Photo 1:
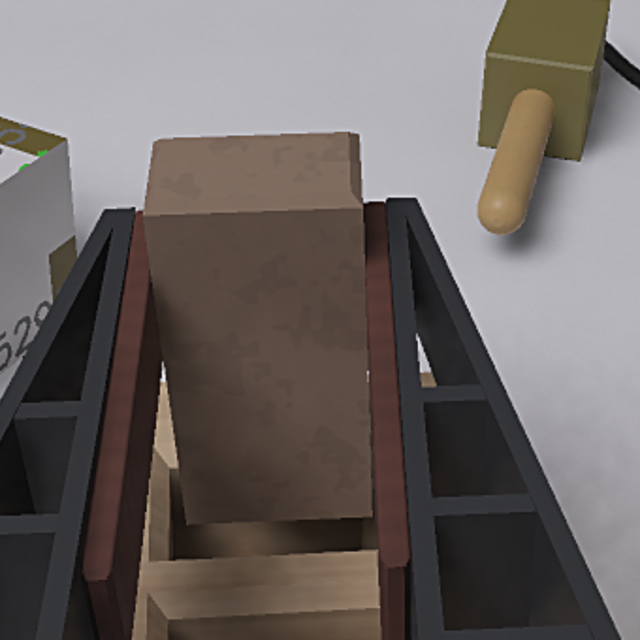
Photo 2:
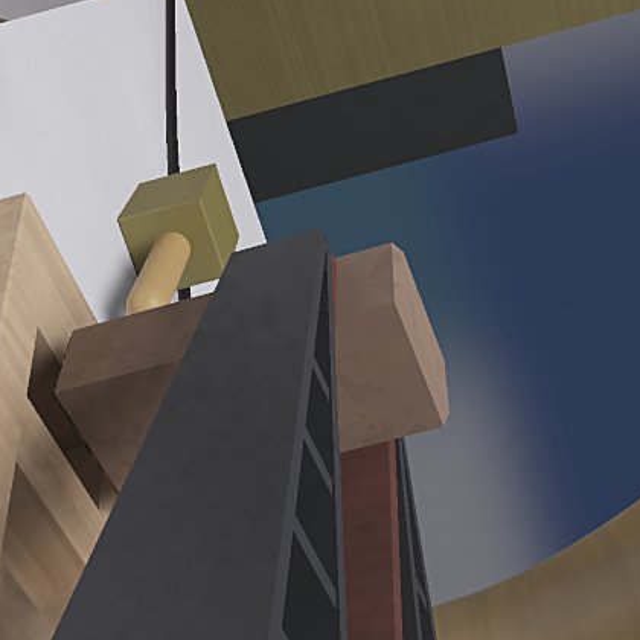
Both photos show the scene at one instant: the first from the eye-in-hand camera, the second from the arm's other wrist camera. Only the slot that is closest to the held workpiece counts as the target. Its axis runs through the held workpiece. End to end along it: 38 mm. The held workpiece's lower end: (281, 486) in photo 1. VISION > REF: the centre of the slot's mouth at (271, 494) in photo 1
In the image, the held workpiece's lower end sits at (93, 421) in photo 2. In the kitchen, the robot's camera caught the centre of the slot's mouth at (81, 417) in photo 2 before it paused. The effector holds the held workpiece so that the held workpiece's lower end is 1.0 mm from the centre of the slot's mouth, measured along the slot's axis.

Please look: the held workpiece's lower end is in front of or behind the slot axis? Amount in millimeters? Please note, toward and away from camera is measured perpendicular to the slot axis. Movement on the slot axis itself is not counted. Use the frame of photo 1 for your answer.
0 mm

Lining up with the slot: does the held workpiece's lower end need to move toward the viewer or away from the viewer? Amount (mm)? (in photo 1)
0 mm

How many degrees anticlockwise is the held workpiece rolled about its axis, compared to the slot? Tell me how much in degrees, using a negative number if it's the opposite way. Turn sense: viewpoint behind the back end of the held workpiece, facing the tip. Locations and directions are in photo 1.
-4

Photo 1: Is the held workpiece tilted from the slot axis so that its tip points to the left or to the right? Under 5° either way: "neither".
neither

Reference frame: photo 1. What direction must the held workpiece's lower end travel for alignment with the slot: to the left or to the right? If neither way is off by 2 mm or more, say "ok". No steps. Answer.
ok

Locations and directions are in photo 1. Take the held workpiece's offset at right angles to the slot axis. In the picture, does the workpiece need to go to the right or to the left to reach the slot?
It needs to go to the left.

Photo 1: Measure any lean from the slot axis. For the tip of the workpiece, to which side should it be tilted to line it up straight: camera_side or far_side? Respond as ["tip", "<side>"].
["tip", "camera_side"]

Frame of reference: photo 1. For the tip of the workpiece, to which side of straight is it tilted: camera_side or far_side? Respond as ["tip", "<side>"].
["tip", "far_side"]
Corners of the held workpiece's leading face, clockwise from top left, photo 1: (203, 457), (359, 451), (362, 516), (198, 523)
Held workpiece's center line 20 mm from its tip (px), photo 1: (268, 333)
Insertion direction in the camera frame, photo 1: [-0.05, 0.84, 0.54]
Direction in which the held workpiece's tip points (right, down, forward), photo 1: [0.01, 0.79, 0.61]
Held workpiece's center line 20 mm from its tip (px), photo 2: (262, 376)
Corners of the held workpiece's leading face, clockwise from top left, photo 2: (67, 344), (129, 443), (117, 496), (51, 395)
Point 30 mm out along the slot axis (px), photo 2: (344, 348)
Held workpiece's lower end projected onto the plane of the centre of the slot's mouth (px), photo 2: (84, 423)
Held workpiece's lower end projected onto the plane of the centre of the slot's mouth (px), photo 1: (280, 493)
